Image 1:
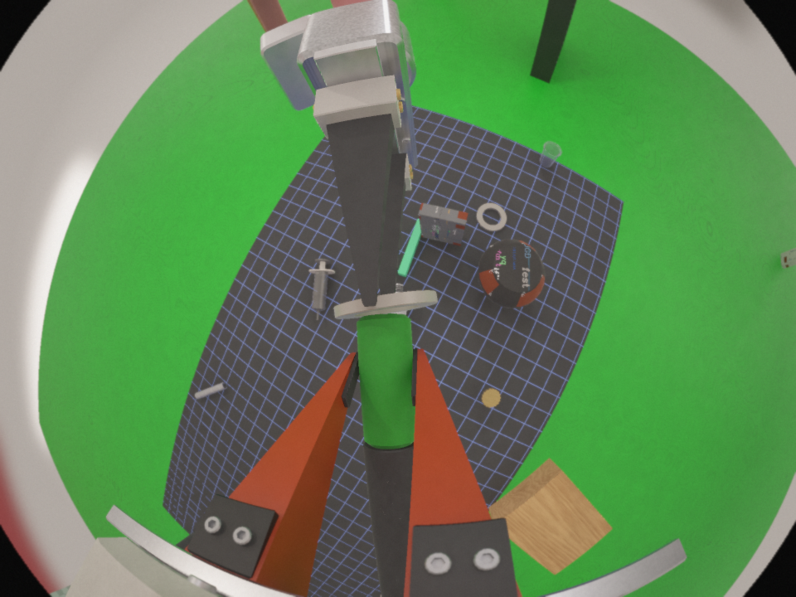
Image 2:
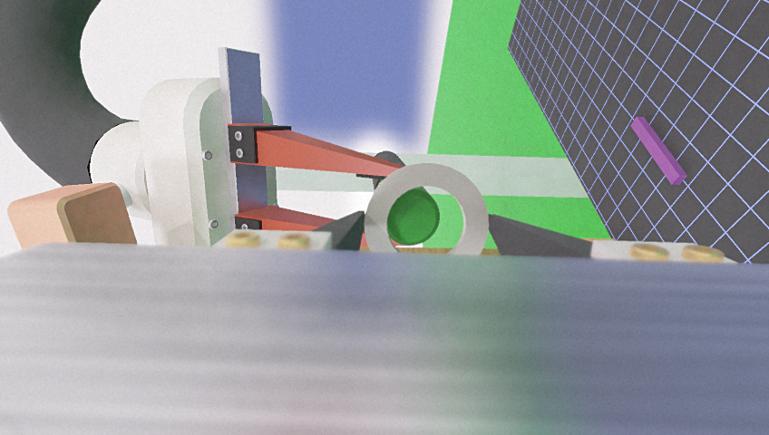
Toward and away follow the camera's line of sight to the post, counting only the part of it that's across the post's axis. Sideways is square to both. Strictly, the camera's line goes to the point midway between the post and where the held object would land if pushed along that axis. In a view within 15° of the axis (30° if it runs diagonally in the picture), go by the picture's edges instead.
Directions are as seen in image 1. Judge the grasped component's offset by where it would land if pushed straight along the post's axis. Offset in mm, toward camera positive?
-4.6 mm

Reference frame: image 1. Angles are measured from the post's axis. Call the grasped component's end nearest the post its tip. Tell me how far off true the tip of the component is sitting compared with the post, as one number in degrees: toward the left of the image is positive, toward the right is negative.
-5.7°

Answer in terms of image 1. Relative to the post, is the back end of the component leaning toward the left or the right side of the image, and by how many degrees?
Toward the left side, 5.7 degrees

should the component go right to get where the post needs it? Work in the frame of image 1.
no

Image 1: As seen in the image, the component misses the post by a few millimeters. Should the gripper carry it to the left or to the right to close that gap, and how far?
To the left, 1.5 mm

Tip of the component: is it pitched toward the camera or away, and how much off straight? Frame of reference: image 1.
Away, 4.0°
